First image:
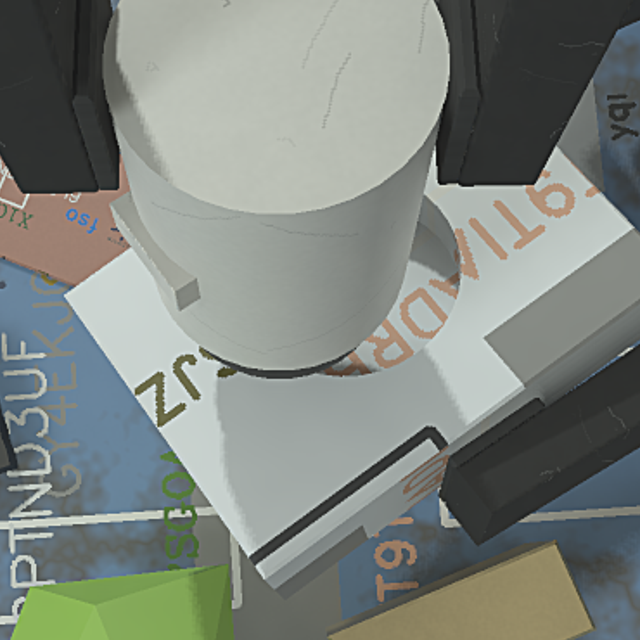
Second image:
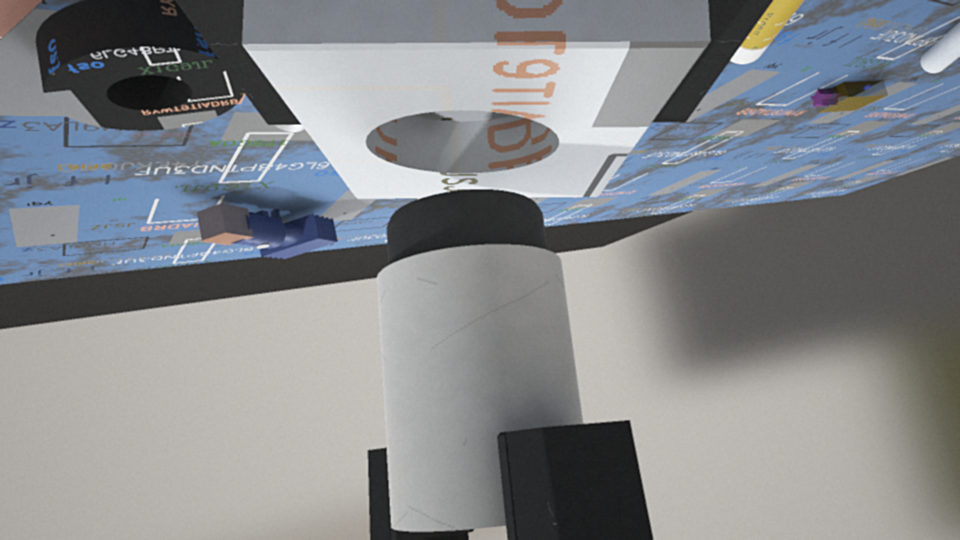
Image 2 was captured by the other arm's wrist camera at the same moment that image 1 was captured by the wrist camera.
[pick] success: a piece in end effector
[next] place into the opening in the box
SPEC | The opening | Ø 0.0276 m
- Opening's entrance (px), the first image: [348, 271]
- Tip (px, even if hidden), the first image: [279, 285]
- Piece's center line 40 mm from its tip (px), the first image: [276, 84]
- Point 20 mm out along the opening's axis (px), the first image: [329, 192]
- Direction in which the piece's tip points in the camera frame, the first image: [0.01, 0.29, 0.96]
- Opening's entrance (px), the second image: [462, 146]
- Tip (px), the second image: [464, 217]
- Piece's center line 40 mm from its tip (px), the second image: [490, 487]
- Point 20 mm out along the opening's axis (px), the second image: [463, 284]
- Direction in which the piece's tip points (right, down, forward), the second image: [-0.10, -0.96, 0.26]
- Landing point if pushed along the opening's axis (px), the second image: [464, 164]
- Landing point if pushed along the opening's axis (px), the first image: [290, 313]

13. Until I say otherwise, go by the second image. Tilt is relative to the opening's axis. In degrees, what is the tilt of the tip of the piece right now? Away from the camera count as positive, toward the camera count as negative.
+7°

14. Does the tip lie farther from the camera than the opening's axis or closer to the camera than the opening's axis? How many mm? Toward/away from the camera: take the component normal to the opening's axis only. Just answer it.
Farther, 9 mm

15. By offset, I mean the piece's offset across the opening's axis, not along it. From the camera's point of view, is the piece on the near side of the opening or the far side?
The far side.

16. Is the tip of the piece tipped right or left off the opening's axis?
Left

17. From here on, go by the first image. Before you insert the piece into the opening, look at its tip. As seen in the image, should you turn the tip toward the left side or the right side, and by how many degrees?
The right side, 9 degrees
